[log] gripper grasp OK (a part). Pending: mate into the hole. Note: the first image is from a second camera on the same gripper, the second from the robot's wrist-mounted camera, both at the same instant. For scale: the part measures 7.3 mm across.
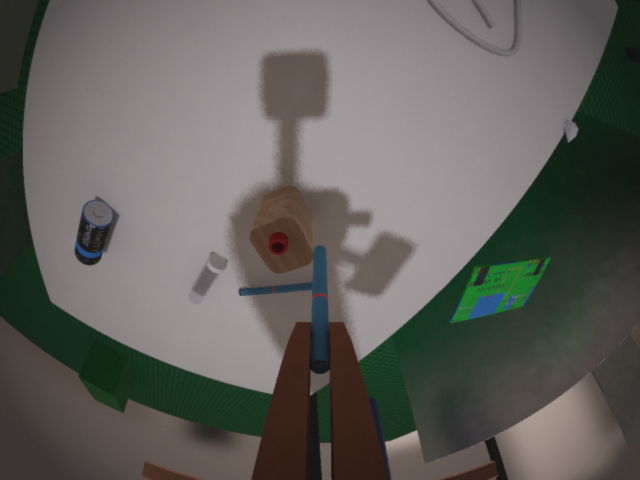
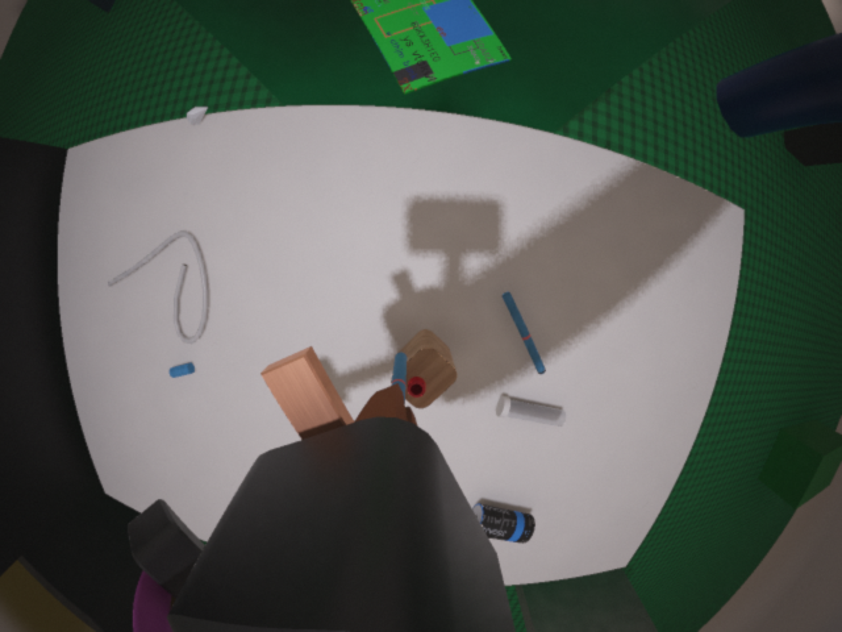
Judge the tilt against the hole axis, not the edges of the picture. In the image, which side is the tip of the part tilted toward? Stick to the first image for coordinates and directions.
Right
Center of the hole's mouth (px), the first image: (277, 247)
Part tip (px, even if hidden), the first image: (320, 249)
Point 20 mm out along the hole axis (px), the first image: (275, 269)
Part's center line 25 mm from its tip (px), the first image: (320, 278)
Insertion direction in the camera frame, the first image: [-0.06, -0.56, 0.83]
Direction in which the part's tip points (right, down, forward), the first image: [0.00, -0.55, 0.83]
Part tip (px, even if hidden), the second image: (400, 357)
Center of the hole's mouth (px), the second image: (416, 389)
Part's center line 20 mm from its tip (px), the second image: (399, 370)
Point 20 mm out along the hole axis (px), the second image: (416, 403)
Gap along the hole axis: 3 mm
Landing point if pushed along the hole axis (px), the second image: (401, 355)
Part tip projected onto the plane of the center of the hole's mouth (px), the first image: (319, 246)
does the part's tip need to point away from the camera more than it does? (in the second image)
yes
